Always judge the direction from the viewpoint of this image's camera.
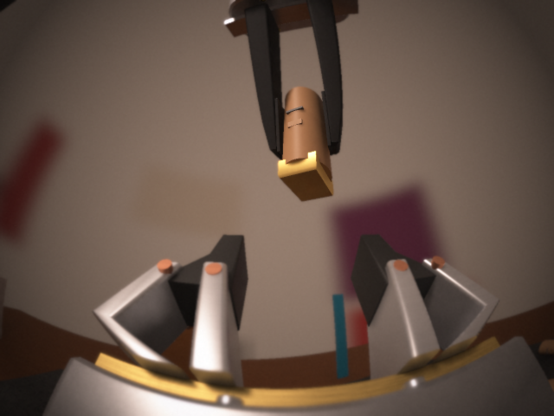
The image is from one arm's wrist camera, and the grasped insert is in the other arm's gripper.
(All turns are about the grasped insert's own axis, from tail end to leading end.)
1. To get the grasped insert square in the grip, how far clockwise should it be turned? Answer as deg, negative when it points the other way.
12
